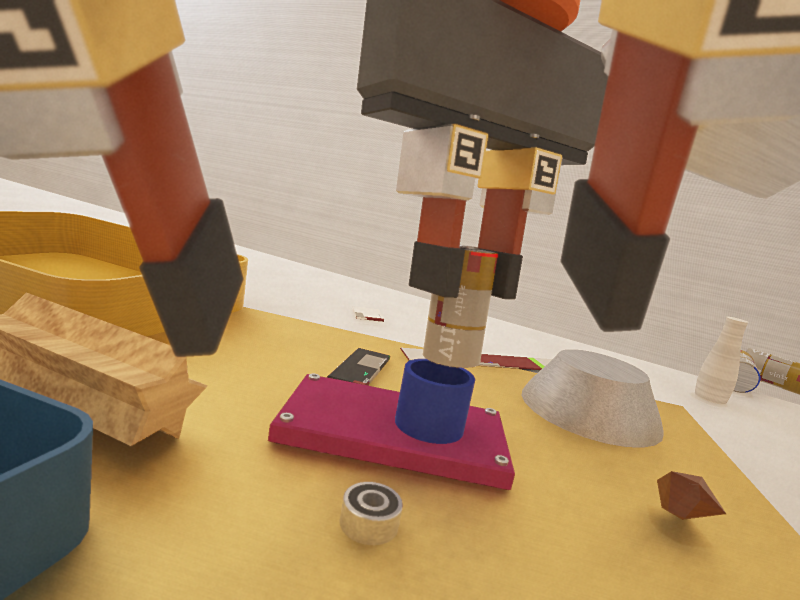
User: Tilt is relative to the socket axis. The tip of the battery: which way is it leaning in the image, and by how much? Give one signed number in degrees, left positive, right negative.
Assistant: -3°

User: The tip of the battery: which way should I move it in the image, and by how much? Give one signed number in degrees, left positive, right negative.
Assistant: 3°

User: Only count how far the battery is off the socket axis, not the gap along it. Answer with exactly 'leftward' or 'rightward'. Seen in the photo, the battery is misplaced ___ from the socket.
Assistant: rightward

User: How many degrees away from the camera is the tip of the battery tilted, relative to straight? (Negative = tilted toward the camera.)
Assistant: -4°
